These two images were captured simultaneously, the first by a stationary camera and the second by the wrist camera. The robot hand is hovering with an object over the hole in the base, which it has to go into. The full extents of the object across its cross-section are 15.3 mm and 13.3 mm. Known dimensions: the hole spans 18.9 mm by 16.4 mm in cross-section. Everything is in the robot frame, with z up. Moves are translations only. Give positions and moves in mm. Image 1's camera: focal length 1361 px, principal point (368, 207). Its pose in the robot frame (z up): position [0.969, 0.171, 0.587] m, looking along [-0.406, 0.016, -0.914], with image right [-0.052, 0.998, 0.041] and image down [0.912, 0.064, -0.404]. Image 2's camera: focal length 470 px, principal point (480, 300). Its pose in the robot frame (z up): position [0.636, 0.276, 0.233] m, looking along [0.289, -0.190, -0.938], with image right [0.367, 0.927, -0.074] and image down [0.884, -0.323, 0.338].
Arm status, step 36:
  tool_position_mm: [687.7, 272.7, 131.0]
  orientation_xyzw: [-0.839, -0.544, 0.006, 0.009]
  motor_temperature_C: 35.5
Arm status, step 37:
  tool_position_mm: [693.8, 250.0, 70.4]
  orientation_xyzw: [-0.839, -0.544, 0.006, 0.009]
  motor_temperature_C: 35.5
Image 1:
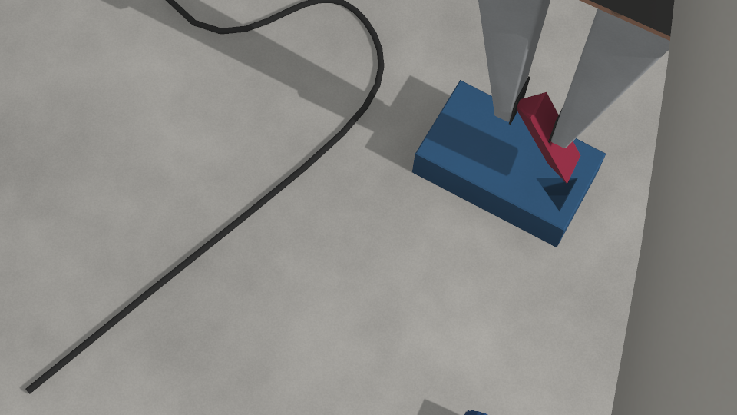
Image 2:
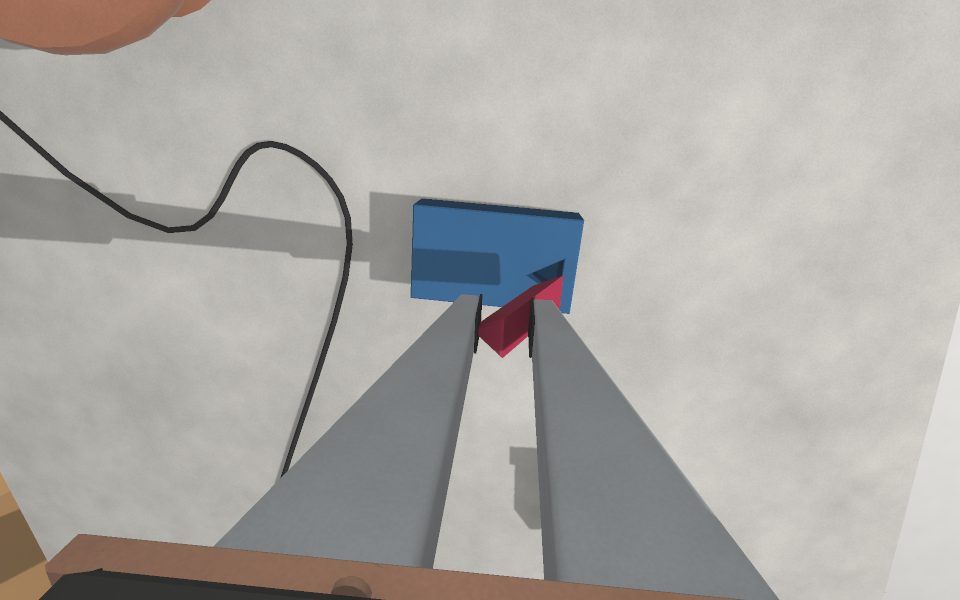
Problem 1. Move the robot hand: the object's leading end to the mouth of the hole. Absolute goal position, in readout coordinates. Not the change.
[694.7, 249.6, 50.8]

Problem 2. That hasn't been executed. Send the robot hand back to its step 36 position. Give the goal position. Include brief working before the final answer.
Now at [693.8, 250.0, 70.4]
Move by [-6.1, 22.7, 60.6]
x: 693.8 - 6.1 = 687.7
y: 250.0 + 22.7 = 272.7
z: 70.4 + 60.6 = 131.0
So: [687.7, 272.7, 131.0]

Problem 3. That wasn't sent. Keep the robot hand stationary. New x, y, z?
[693.8, 250.0, 70.4]
